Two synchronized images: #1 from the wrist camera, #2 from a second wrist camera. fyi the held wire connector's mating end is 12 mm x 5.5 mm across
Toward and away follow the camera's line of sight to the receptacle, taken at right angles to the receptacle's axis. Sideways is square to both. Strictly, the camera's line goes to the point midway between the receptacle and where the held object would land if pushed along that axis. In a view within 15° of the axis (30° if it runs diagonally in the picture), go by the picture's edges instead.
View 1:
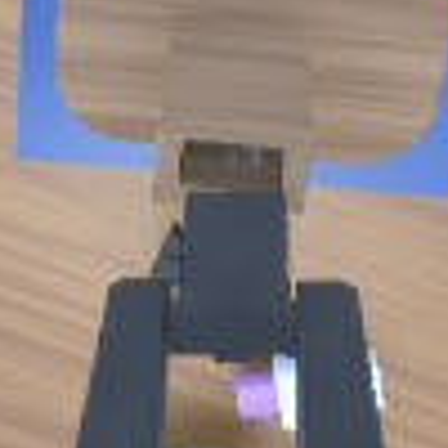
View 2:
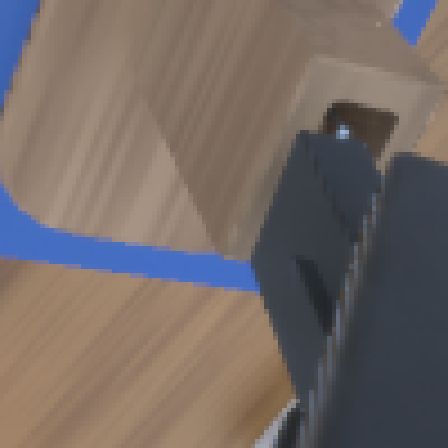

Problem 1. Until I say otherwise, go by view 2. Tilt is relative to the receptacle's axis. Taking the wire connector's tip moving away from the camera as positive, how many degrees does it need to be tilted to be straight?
-4.1°

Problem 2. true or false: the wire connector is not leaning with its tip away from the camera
false

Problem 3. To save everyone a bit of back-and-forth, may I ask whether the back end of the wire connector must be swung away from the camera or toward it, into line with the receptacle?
Away

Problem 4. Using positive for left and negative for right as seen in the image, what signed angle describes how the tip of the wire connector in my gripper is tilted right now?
-3.9°

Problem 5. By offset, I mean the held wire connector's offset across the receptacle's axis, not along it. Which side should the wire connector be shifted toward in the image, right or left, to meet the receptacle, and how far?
Right, 3 mm

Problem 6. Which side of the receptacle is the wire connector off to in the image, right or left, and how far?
Left, 3 mm

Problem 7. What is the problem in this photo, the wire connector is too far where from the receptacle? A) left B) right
A

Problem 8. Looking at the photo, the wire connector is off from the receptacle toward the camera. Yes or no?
Yes

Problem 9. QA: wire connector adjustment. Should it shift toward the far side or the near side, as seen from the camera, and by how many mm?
Far side, 2 mm

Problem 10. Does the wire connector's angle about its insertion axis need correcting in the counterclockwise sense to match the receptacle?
No.

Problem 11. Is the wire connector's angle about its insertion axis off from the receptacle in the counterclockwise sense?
Yes.
